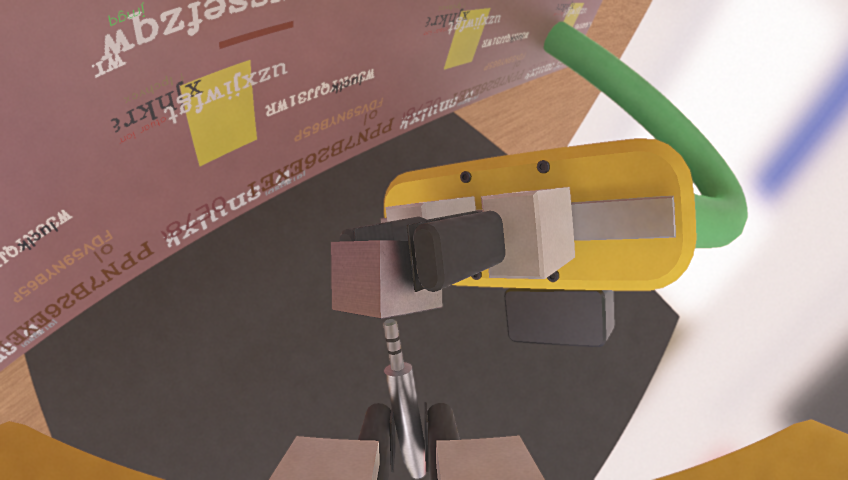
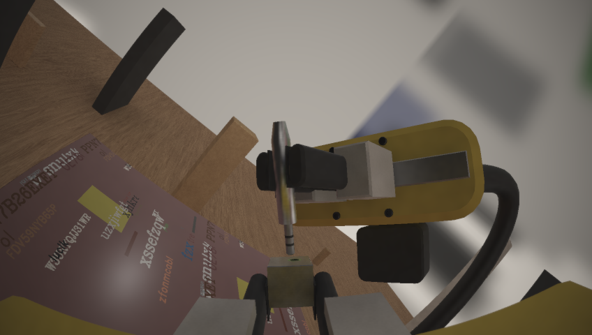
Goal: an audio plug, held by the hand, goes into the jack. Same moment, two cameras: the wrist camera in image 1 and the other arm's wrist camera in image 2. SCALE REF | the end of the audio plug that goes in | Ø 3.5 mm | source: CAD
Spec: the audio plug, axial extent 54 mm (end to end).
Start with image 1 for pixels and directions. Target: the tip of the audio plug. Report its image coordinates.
(389, 320)
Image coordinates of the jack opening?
(389, 311)
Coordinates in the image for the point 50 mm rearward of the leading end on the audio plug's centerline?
(416, 465)
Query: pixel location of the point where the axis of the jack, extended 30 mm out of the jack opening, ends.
(391, 423)
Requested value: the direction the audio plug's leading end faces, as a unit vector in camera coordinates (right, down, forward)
[-0.14, -0.97, -0.19]
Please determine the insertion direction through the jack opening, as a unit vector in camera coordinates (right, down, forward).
[-0.01, -1.00, 0.03]
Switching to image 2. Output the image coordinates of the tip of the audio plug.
(290, 254)
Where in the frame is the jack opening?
(294, 259)
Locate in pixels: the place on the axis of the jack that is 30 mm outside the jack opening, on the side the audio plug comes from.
(291, 189)
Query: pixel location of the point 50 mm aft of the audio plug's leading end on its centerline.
(279, 131)
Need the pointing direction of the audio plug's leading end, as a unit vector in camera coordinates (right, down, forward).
[0.08, 0.99, 0.09]
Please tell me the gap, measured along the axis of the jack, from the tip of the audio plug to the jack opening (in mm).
2.9 mm
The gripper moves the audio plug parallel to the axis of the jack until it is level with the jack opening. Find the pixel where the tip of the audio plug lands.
(290, 260)
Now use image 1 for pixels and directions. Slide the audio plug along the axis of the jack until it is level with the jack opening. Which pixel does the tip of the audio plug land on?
(389, 309)
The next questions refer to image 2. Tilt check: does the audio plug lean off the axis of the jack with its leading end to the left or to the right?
Right
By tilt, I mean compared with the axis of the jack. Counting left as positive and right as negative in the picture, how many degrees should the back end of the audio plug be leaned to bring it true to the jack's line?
-3°
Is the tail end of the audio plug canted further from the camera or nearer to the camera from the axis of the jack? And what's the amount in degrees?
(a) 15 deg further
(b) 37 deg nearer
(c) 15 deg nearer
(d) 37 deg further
c
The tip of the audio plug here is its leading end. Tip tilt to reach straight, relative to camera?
15° toward the camera.
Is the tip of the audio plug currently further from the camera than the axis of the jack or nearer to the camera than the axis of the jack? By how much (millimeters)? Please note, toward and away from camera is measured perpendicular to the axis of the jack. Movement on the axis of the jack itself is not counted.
Nearer, 1.5 mm
